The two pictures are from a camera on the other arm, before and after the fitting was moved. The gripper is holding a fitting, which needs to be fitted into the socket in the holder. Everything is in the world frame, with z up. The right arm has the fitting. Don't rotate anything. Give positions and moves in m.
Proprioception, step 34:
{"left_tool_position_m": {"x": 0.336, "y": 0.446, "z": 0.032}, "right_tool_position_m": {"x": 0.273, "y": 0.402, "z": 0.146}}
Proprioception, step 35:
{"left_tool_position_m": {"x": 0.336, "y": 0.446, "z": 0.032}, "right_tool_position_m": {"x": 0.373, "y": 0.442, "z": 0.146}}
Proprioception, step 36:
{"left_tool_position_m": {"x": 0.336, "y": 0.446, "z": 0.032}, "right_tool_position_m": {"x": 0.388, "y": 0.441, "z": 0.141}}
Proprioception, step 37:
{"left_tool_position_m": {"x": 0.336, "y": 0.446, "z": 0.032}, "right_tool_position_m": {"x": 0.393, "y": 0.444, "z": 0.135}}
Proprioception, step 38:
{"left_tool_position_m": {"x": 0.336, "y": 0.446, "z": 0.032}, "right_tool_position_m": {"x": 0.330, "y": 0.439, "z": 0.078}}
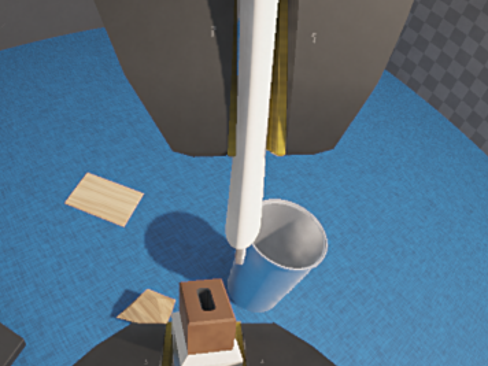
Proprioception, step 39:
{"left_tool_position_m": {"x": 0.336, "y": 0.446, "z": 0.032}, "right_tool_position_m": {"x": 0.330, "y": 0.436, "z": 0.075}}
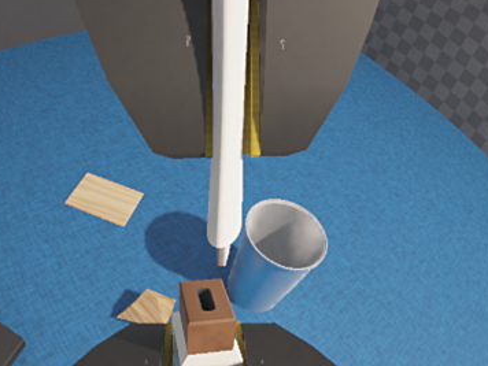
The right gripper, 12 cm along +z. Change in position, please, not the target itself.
{"x": 0.000, "y": 0.000, "z": 0.120}
